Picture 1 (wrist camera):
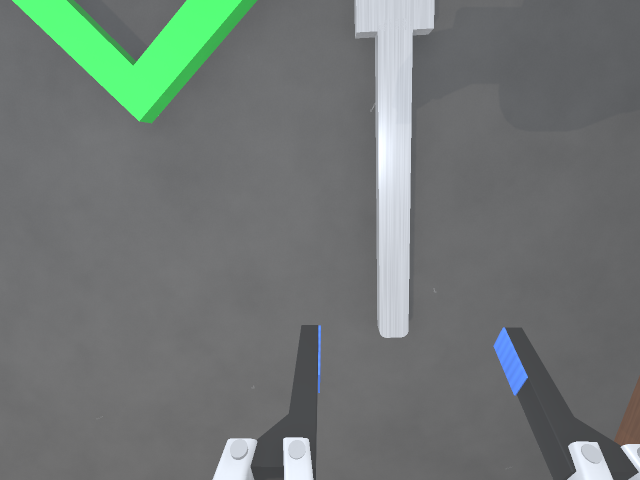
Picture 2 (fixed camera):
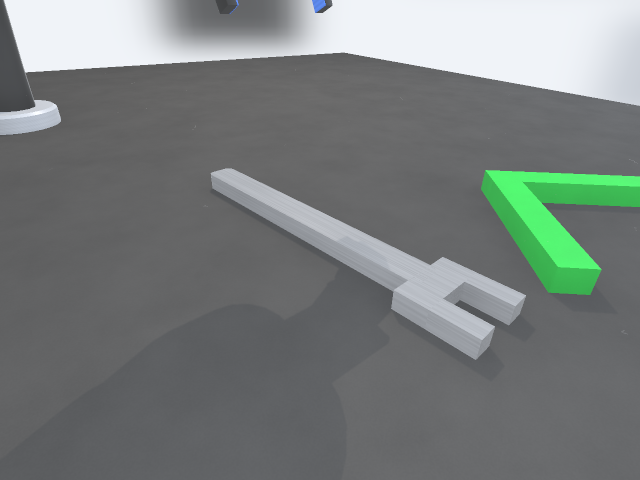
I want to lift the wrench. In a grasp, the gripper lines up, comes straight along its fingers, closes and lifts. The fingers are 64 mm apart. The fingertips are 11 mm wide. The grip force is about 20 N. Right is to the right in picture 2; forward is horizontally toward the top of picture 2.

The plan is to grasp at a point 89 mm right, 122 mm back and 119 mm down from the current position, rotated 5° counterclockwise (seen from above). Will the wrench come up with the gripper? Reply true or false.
false
